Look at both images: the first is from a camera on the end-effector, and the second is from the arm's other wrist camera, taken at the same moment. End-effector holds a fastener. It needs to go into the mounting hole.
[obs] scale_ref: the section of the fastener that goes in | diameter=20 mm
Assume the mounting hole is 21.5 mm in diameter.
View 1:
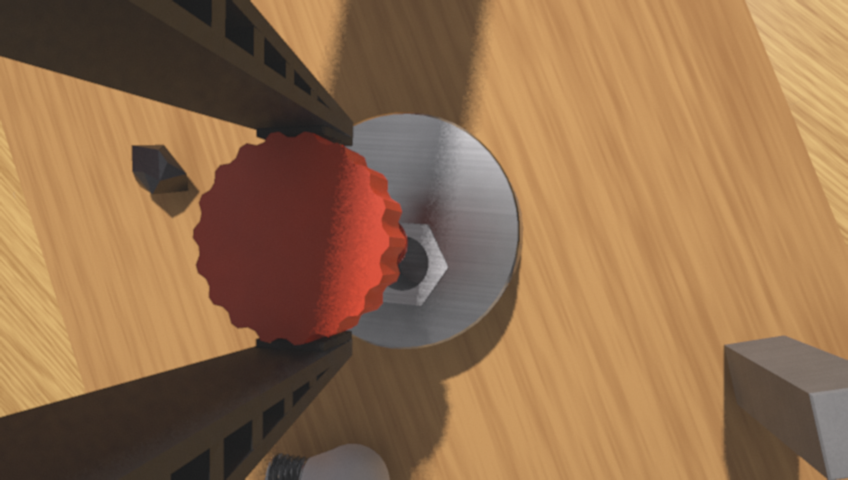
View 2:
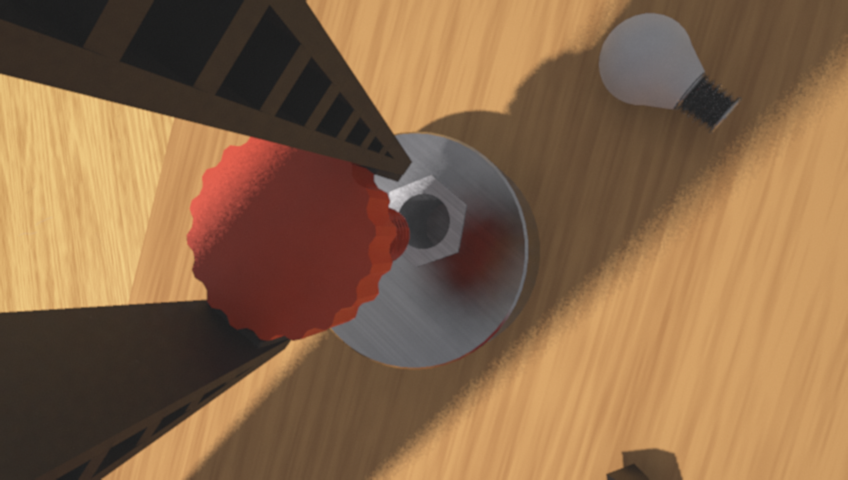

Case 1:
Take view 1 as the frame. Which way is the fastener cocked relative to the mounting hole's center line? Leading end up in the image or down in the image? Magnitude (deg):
Down, 1°
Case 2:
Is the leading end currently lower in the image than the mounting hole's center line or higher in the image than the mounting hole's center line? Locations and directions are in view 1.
Higher
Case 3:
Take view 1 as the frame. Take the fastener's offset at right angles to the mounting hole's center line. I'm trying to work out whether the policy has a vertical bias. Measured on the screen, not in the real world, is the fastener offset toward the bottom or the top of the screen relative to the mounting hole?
Top
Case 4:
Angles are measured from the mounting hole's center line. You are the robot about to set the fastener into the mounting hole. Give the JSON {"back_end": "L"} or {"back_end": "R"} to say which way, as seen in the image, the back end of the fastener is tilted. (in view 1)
{"back_end": "L"}
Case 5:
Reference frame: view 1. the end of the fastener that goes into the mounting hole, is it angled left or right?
right
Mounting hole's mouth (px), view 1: [401, 263]
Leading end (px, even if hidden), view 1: [380, 243]
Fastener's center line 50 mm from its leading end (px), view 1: [320, 239]
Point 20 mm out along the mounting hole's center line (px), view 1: [388, 265]
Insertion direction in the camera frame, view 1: [0.20, 0.00, 0.98]
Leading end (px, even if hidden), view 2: [383, 235]
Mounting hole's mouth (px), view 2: [423, 221]
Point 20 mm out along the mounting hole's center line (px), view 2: [405, 217]
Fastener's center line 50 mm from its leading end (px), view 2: [314, 235]
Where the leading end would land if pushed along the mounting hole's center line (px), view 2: [411, 238]
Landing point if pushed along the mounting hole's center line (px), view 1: [401, 242]
